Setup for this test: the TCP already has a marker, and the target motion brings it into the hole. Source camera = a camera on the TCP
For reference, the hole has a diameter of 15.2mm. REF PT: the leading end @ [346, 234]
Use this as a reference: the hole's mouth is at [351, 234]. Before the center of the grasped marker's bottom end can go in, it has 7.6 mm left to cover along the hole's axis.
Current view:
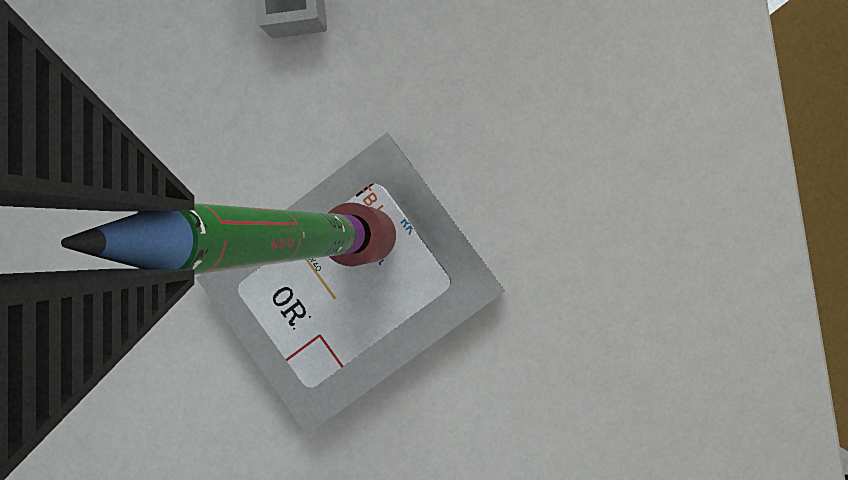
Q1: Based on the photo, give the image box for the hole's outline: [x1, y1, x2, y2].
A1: [331, 214, 370, 254]

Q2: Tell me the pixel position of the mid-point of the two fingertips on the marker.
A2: [156, 239]

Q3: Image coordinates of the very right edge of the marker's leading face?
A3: [362, 234]

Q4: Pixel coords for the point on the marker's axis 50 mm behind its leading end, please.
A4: [292, 235]

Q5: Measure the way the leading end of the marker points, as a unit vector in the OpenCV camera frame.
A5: [0.18, -0.02, 0.98]

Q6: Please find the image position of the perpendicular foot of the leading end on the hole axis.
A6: [346, 234]

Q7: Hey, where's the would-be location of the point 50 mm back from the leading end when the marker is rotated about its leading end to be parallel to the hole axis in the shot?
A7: [307, 232]

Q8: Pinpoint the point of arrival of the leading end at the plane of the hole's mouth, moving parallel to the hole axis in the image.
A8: [351, 234]

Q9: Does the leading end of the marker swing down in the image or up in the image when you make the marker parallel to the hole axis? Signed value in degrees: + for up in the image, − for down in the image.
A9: -1

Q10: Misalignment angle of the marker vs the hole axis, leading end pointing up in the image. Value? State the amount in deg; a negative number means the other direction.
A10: 1

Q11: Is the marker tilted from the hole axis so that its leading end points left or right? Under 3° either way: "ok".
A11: right
